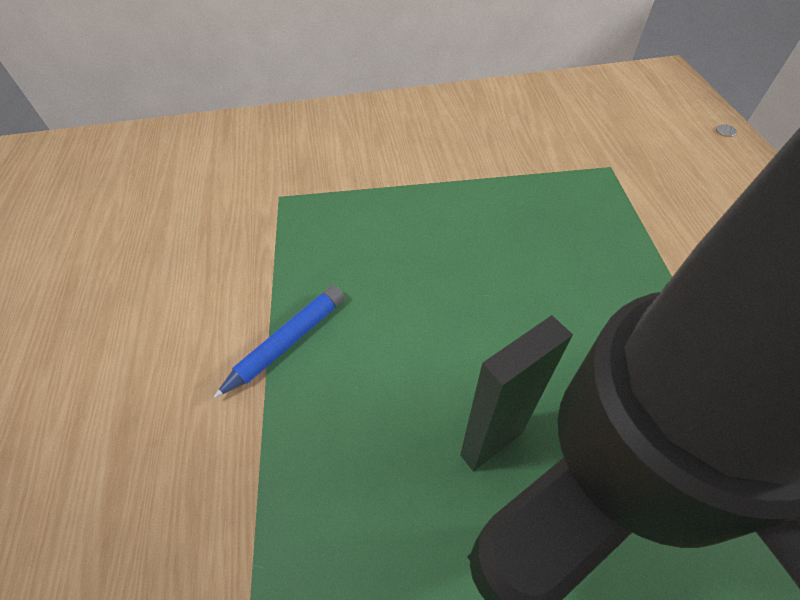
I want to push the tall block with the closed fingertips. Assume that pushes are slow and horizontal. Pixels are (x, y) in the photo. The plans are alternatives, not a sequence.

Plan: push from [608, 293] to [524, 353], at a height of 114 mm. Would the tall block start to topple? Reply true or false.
true

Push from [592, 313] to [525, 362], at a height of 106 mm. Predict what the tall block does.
It starts to tip over.
